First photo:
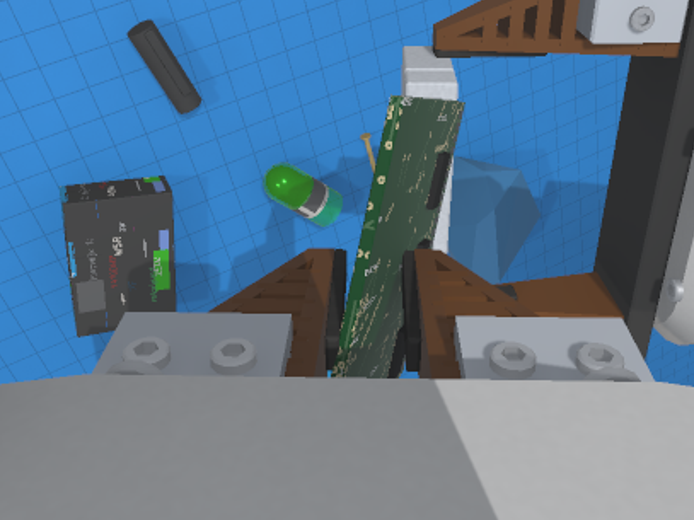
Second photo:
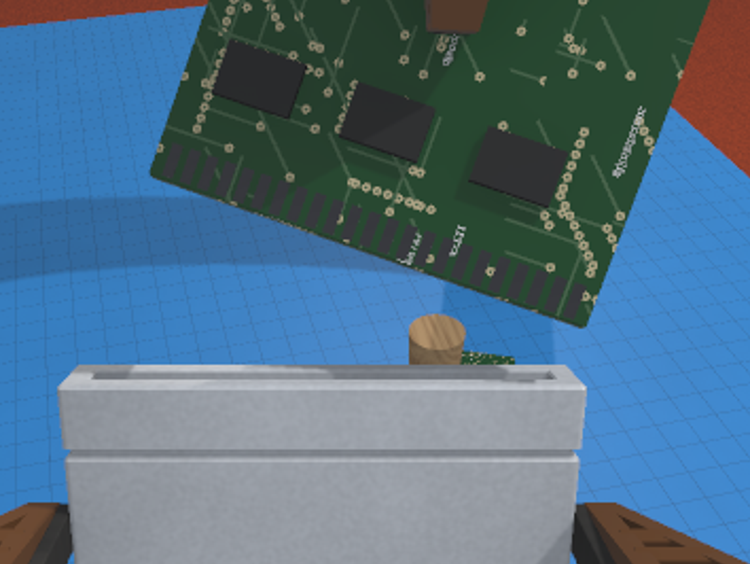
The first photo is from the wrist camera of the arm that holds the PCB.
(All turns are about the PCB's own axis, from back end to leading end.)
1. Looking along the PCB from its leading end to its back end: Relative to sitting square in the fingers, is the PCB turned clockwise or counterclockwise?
counterclockwise
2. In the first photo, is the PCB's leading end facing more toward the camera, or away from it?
away
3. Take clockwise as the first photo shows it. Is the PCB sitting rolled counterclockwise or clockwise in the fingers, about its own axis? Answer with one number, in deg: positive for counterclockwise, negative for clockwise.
-12
